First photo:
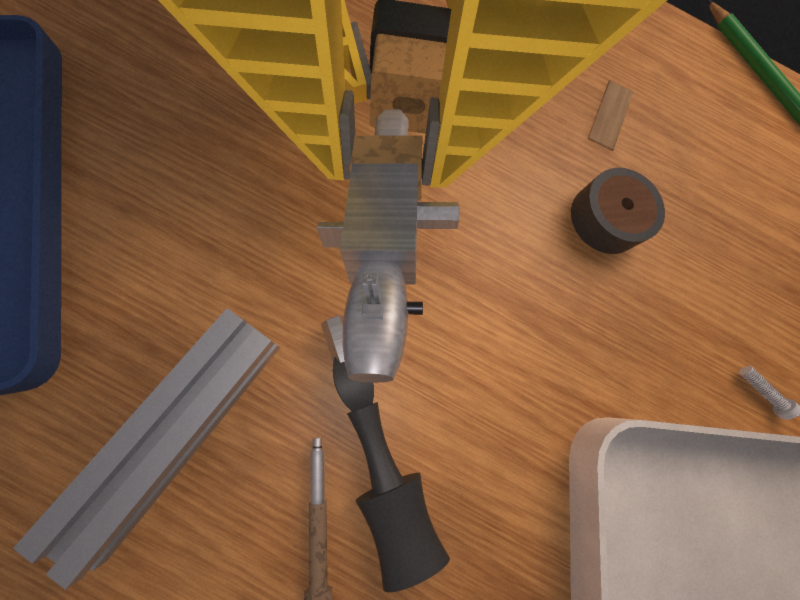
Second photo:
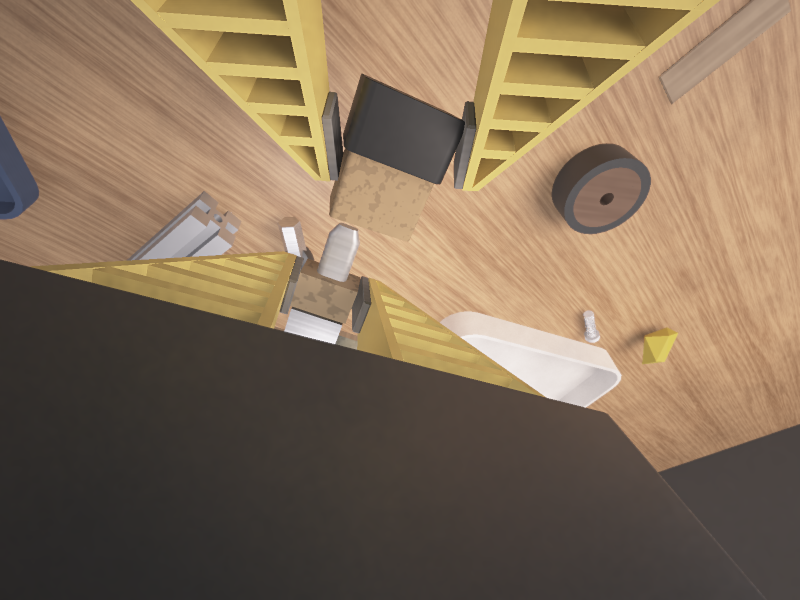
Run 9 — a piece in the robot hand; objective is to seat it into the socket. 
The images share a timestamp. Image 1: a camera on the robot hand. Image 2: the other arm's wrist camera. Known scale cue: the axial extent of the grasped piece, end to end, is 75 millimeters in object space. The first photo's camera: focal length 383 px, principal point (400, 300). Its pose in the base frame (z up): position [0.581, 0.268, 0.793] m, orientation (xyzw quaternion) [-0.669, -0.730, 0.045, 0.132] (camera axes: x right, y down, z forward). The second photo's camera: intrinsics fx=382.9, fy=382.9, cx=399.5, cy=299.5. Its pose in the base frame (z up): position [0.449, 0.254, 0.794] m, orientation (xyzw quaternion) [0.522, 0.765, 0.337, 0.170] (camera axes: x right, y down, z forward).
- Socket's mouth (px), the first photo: (408, 105)
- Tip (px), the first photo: (392, 114)
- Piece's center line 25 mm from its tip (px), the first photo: (387, 179)
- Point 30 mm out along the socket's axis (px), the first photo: (404, 187)
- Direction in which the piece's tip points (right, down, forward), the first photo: [0.05, -0.88, 0.47]
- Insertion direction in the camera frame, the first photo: [0.04, -0.90, 0.44]
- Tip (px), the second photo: (348, 226)
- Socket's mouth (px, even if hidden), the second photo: (368, 217)
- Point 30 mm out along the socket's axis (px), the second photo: (336, 305)
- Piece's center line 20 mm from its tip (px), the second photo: (327, 287)
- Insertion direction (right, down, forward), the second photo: [0.37, -0.81, -0.46]
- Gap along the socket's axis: 4.2 mm
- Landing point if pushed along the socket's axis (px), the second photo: (353, 212)
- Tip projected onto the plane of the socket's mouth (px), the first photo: (393, 103)

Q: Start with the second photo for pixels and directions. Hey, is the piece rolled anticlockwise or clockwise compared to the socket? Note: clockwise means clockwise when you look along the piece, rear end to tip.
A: Anticlockwise

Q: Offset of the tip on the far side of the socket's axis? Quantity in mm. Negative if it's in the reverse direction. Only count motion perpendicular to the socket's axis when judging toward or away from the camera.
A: -0.7

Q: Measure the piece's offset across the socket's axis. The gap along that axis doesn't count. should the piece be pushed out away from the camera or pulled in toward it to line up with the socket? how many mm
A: pushed out away from the camera, 0.7 mm

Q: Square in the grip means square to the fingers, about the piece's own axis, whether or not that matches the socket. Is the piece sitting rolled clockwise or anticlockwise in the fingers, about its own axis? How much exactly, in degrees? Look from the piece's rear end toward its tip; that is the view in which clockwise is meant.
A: 5.8° anticlockwise

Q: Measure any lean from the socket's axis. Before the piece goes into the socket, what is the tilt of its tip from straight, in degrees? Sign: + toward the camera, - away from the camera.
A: -2.4°
